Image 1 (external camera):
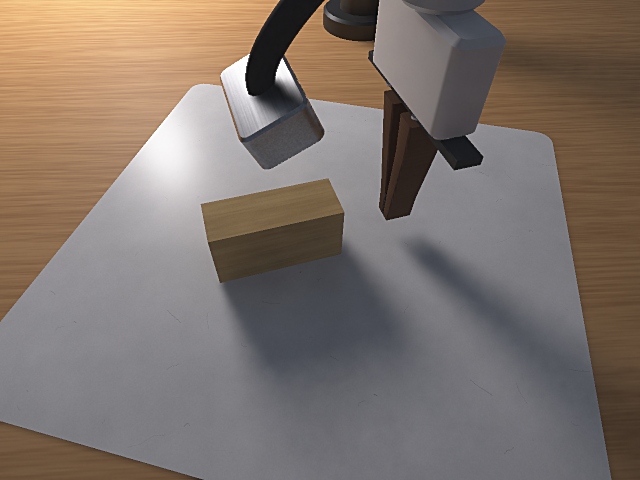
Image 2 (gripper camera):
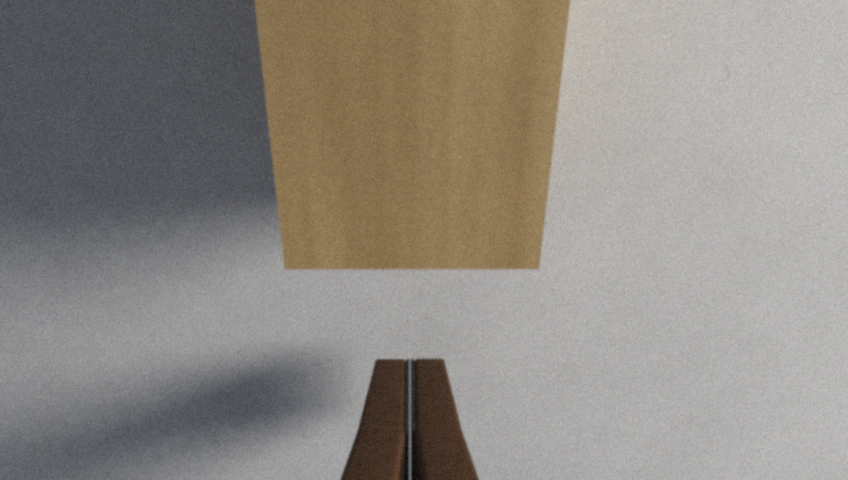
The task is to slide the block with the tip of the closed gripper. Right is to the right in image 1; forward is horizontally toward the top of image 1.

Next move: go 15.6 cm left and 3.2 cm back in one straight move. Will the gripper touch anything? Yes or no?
Yes
